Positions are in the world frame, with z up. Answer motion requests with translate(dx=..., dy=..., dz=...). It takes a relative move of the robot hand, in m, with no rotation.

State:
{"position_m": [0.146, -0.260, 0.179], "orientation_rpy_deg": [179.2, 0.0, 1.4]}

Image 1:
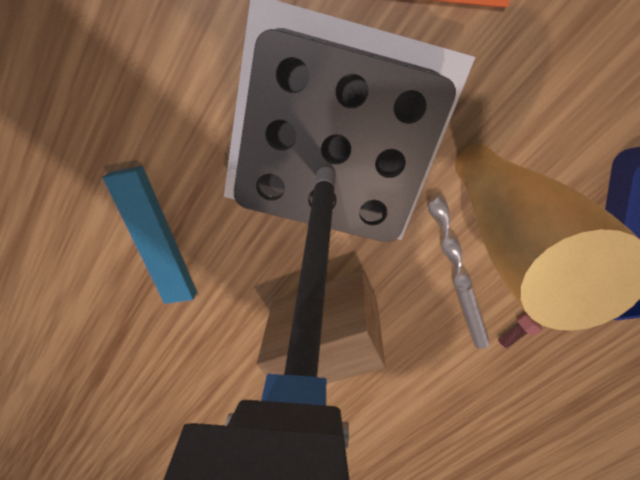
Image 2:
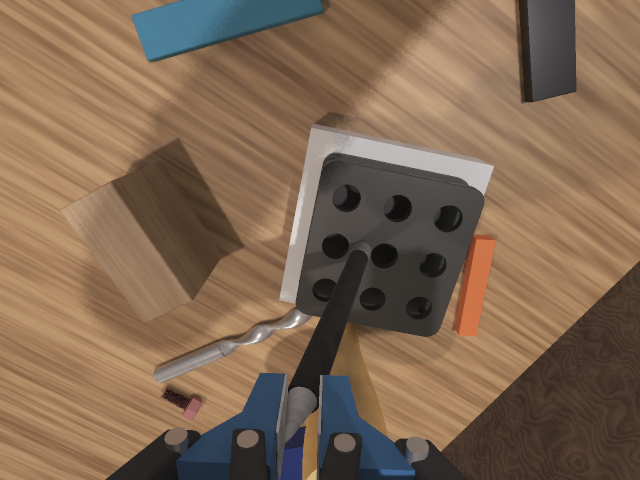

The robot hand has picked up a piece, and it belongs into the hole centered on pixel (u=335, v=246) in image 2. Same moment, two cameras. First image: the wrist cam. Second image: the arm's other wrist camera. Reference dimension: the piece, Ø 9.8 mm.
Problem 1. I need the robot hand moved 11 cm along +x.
translate(dx=0.110, dy=0.000, dz=0.000)
